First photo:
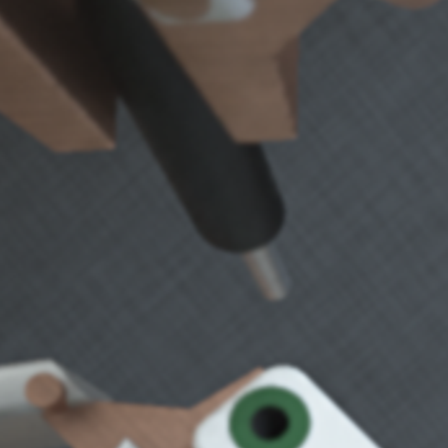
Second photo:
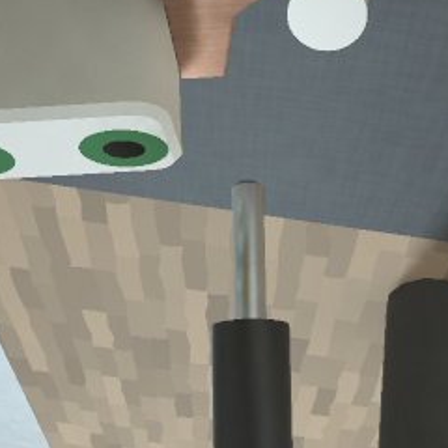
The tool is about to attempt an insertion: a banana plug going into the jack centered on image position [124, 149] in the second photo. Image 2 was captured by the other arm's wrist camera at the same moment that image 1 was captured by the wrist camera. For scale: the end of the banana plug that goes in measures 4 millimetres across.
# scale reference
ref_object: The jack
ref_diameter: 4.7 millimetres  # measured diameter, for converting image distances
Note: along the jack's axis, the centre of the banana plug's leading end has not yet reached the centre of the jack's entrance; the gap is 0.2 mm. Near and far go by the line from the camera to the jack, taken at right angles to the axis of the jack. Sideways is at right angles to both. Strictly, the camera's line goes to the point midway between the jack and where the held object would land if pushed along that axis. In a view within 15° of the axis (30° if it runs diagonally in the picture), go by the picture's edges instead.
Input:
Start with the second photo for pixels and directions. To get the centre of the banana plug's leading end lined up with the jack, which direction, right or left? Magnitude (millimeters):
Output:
Left, 14 mm

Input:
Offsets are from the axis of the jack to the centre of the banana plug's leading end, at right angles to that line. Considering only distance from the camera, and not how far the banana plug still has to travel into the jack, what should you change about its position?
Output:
Move it closer to the camera

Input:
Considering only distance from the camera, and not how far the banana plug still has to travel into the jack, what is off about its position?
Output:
It is too far from the camera

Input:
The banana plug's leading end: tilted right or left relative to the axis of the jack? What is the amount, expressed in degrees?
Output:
Right, 2 degrees
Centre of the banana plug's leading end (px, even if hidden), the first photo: (275, 286)
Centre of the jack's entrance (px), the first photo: (270, 423)
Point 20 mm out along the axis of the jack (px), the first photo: (223, 357)
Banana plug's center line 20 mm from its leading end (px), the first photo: (234, 202)
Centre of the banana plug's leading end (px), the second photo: (247, 184)
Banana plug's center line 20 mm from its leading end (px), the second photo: (250, 342)
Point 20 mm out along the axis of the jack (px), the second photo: (129, 328)
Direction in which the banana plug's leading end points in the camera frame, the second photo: [-0.02, -1.00, 0.09]
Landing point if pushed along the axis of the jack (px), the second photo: (247, 182)
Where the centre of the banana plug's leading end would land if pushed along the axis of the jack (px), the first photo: (275, 287)
